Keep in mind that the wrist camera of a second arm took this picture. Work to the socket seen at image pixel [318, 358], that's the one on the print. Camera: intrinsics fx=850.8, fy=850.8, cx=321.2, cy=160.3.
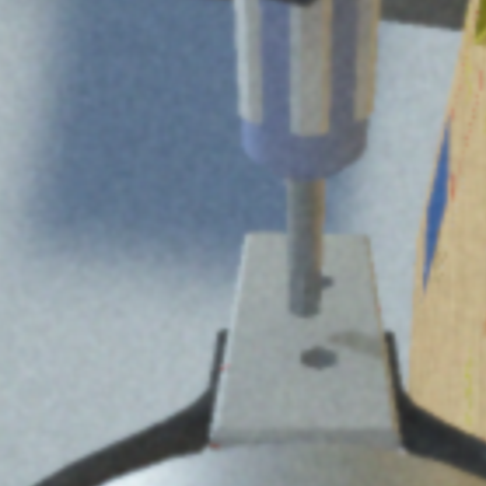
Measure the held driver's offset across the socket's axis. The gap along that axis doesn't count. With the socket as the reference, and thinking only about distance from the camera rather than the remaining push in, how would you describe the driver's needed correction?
Closer to the camera
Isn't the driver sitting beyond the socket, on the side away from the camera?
Yes
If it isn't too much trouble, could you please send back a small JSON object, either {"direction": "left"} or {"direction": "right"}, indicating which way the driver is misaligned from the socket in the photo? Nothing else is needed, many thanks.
{"direction": "left"}
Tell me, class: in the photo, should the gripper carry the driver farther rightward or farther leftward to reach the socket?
It should carry it farther rightward.
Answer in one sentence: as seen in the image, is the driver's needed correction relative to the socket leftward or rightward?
Its needed correction is rightward.
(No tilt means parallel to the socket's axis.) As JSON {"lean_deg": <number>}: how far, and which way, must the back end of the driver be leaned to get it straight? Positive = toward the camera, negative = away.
{"lean_deg": -13}
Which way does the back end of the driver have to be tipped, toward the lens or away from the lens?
Away from the lens
